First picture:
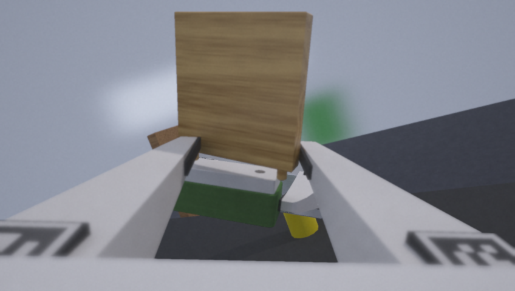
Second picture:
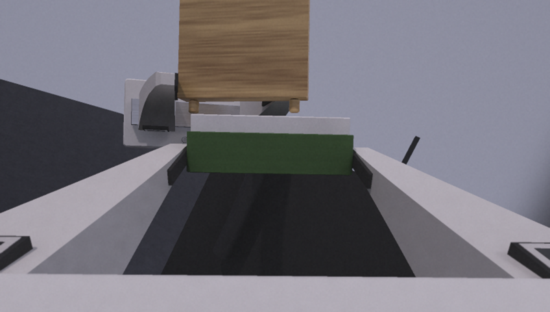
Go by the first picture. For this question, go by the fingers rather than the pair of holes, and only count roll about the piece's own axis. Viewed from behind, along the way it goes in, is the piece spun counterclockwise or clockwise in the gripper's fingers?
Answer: clockwise

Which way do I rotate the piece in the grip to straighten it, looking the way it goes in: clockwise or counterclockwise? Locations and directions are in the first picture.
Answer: counterclockwise

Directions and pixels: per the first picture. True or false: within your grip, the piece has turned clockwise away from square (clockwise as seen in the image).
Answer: True

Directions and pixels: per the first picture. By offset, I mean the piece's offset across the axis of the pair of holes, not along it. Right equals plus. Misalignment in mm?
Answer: 10.1 mm

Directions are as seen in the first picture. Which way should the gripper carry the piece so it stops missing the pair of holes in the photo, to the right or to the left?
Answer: It should carry it to the left.

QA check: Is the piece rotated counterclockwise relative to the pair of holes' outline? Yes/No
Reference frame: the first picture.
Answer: No

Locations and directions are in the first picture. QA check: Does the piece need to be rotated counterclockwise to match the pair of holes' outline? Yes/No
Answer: Yes

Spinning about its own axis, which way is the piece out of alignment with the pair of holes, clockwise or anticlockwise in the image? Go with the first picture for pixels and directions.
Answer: It's out clockwise.

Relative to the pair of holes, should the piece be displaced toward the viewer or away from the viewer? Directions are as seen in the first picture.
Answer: Away from the viewer

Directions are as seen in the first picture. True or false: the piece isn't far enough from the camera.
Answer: True

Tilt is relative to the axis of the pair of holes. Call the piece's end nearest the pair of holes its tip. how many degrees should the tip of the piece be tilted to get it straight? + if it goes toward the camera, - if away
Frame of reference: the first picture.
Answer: +5°

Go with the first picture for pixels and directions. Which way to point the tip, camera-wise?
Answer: Toward the camera.
